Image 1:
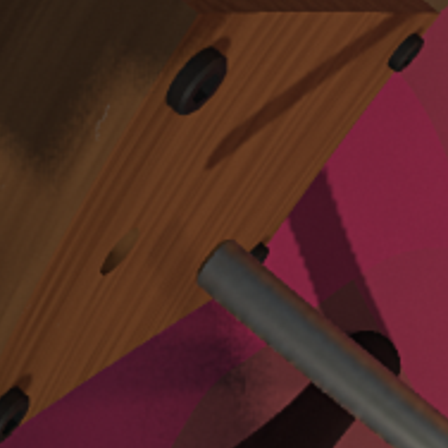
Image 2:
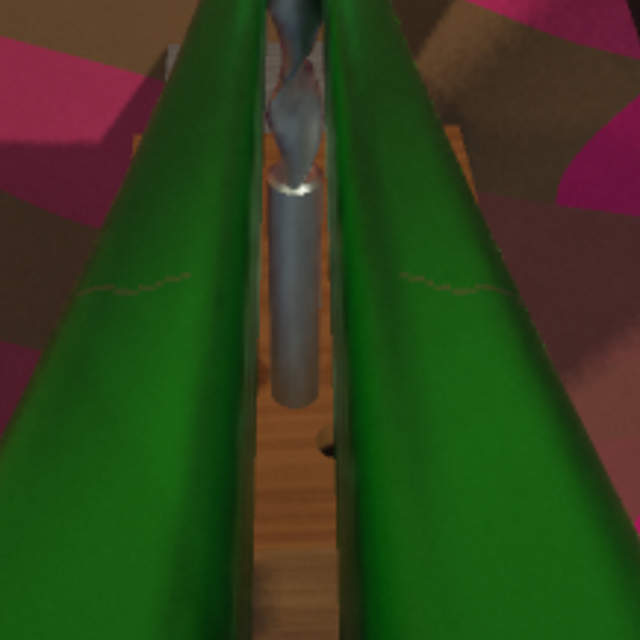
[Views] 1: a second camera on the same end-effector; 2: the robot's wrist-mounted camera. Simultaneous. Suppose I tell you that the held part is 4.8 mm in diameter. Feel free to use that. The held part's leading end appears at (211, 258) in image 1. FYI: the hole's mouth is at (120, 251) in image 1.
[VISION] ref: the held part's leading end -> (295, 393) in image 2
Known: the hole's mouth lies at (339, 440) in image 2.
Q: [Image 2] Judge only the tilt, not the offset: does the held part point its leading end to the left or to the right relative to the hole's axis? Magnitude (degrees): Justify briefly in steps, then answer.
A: Leading end at (295, 393)
30 mm back along its center line: (294, 172)
If it were straight, that would be at (294, 172)
The difference has a component of 0.0 px to the left
At about 11.74 px/mm, that's 0.0 / 11.74 = 0.0 mm
Its back end leans asin(0.0 / 30) = 0° that way
So: 0 deg
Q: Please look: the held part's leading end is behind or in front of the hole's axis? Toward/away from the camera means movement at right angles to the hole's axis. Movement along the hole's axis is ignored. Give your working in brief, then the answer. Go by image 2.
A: Image 2: leading end at (295, 393), hole at (339, 440)
Image 1: leading end at (211, 258), hole at (120, 251)
Let g be the gap along the axis, d the offset away from image 2's camera, and s the offset to the right in image 2
s ≈ -4.6 mm
In image 2 it looks 4.7 mm out along the axis: 0.61 g + 0.79 d + 0.02 s = 4.7
In image 1 it looks 6.3 mm out along the axis: 0.96 g + 0.25 d + 0.12 s = 6.3
Solving: g = 7.0 mm, d = 0.7 mm
So: behind
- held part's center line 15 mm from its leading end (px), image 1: (346, 372)
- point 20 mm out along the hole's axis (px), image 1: (295, 401)
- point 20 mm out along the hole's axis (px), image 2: (344, 313)
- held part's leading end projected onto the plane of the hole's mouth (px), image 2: (295, 434)
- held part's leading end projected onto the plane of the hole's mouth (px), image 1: (151, 207)
